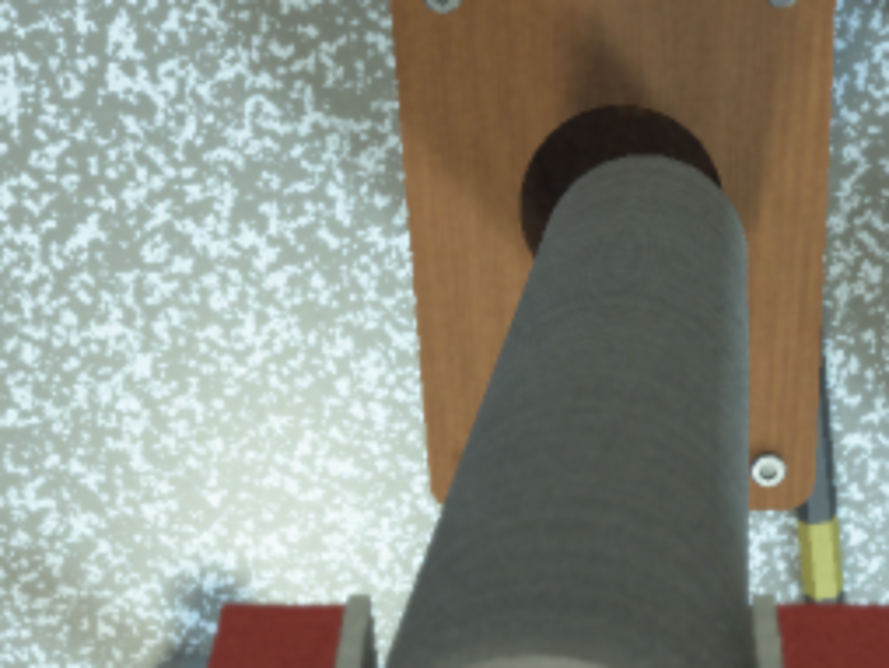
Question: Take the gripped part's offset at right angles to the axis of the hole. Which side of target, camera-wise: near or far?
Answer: Far.
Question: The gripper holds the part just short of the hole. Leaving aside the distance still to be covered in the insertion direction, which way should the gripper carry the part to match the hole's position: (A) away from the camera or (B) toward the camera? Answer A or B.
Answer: B
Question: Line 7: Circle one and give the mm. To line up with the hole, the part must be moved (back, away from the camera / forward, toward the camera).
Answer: Forward, toward the camera, 3.1 mm
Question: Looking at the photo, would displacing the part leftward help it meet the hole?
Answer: Yes
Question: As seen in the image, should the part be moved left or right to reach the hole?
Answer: Left
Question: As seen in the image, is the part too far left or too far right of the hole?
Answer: Too far right
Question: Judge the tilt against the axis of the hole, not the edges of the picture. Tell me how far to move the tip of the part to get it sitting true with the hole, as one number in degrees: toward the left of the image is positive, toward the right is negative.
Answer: 2.2°
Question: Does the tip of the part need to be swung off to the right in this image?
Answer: No.
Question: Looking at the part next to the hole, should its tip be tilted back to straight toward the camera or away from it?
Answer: Its tip should be tilted back toward the camera.
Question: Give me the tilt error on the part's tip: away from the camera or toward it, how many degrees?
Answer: Away from the camera, 2.1°
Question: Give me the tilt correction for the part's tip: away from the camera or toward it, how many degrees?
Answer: Toward the camera, 2.1°
